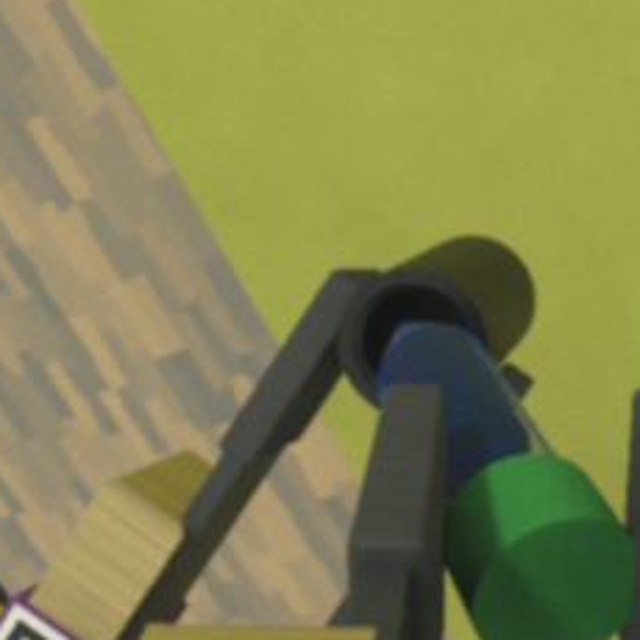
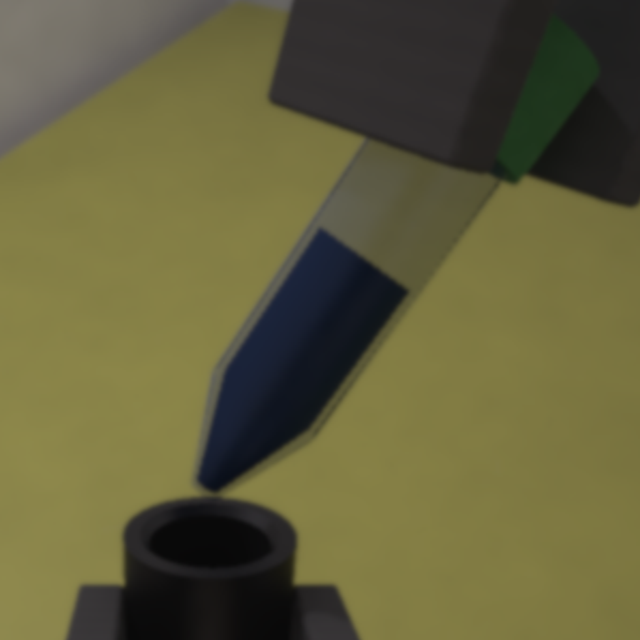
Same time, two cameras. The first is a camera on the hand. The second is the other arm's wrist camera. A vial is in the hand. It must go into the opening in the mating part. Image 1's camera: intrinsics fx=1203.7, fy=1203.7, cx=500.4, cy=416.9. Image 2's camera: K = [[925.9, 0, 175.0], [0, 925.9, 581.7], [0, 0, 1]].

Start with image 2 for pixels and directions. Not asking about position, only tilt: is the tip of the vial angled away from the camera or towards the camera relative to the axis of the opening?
Towards

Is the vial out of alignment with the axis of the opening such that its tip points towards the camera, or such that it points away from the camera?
Towards

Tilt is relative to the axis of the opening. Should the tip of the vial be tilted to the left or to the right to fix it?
The tip should be tilted to the right.

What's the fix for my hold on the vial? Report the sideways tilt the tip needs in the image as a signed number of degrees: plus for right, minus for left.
32°

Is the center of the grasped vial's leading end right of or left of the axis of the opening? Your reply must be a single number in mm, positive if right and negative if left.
-0.9

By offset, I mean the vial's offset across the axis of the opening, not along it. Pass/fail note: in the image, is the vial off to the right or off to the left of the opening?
Off to the left

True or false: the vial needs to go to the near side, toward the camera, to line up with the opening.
True

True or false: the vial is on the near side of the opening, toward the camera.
False
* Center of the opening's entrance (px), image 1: x=411, y=345
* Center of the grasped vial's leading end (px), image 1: x=408, y=333
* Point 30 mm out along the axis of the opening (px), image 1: x=336, y=403
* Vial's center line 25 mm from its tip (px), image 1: x=464, y=430
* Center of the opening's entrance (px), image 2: x=209, y=533
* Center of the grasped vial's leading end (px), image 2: x=203, y=491
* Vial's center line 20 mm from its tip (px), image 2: x=306, y=343
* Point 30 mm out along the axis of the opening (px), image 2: x=216, y=263
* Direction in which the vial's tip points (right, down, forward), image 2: [-0.54, 0.75, 0.38]
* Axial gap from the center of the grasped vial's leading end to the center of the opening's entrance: 4.2 mm
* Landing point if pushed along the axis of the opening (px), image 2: x=202, y=524
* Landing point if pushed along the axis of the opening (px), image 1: x=416, y=326
